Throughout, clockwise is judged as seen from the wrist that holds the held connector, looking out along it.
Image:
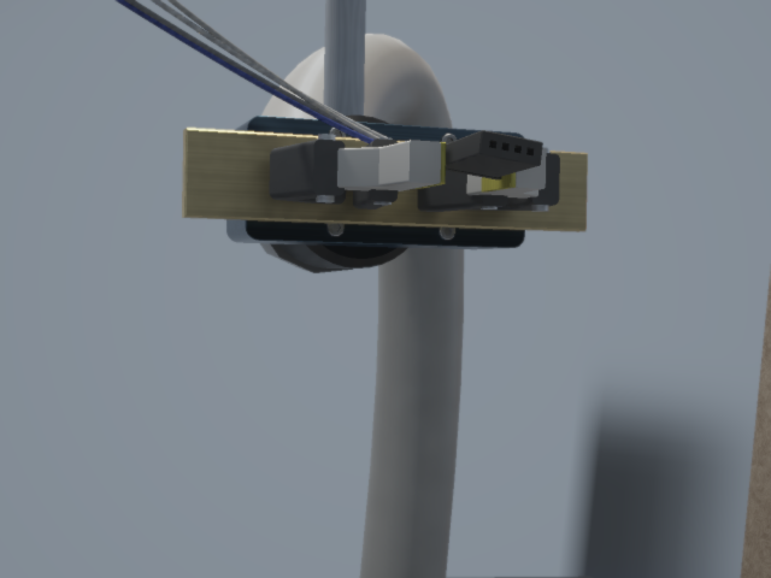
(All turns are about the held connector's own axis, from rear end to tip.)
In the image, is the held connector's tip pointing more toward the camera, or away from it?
Toward
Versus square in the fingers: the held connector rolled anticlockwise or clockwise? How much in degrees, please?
Anticlockwise, 7°
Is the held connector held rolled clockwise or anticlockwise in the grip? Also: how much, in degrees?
Anticlockwise, 7°
